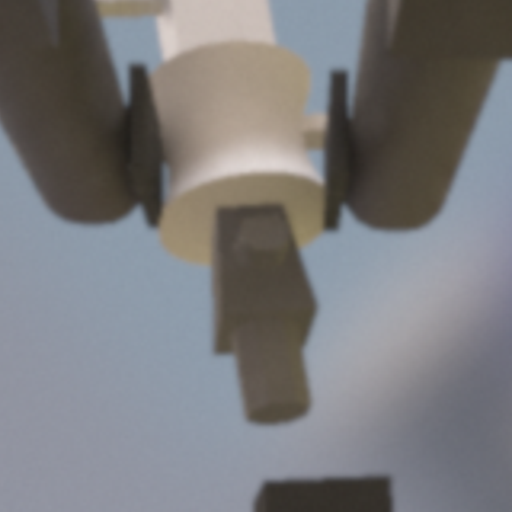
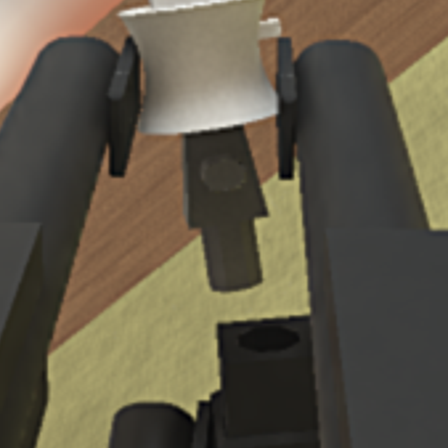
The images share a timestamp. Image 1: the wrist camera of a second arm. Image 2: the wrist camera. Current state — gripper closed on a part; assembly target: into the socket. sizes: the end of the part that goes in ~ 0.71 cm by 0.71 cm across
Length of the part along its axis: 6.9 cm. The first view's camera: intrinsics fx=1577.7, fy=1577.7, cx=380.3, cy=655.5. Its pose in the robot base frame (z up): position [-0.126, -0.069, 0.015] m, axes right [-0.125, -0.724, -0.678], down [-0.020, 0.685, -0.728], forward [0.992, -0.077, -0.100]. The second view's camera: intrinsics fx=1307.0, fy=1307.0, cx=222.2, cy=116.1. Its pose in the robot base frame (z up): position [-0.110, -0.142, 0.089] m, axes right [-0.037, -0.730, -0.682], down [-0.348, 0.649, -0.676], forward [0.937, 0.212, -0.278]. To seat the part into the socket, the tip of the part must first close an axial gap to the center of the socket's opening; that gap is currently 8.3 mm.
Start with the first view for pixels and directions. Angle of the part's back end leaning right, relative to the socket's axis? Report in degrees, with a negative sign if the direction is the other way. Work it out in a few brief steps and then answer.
Leading end at (278, 414)
30 mm back along its center line: (236, 161)
If it were straight, that would be at (259, 144)
The difference has a component of 25.4 px left
At about 9.05 px/mm, that's 25.4 / 9.05 = 2.8 mm
Its back end leans asin(2.8 / 30) = 5° that way, so its leading end points right
So: -5
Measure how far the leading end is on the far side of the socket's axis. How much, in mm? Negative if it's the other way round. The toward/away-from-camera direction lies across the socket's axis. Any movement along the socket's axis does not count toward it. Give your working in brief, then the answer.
The first view: leading end at (278, 414), socket at (319, 489)
The second view: leading end at (236, 284), socket at (268, 338)
Let g be the gap along the axis, d the offset away from the first view's camera, and s the offset to the right in the first view
s ≈ -3.8 mm
In the first view it looks 8.4 mm out along the axis: 0.98 g - 0.18 d = 8.4
In the second view it looks 7.2 mm out along the axis: 0.91 g + 0.41 d - 0.02 s = 7.2
Solving: g = 8.4 mm, d = -1.2 mm
So: -1.2
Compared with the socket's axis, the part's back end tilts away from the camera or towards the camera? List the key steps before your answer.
Leading end at (278, 414)
30 mm back along its center line: (236, 161)
If it were straight, that would be at (259, 144)
The difference has a component of 12.7 px away from the camera
At about 3.58 px/mm, that's 12.7 / 3.58 = 3.5 mm
Its back end leans asin(3.5 / 30) = 7° that way, so its leading end points towards the camera
So: Away
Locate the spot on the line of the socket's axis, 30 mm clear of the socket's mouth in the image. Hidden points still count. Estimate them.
(300, 220)
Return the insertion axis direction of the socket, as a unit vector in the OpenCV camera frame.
[0.07, 0.99, -0.07]
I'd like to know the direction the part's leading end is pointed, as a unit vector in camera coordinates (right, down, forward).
[0.17, 0.97, -0.19]
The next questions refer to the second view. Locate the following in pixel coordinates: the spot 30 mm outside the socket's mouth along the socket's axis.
(255, 124)
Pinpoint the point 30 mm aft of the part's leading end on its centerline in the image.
(201, 63)
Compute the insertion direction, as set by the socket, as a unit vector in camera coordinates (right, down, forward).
[0.06, 0.97, 0.25]
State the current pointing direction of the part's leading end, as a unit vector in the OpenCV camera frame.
[0.15, 0.98, 0.13]
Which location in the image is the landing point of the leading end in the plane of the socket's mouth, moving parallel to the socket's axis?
(240, 342)
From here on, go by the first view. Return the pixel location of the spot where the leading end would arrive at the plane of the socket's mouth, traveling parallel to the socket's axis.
(284, 490)
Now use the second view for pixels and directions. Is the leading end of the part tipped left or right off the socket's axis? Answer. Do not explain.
Right
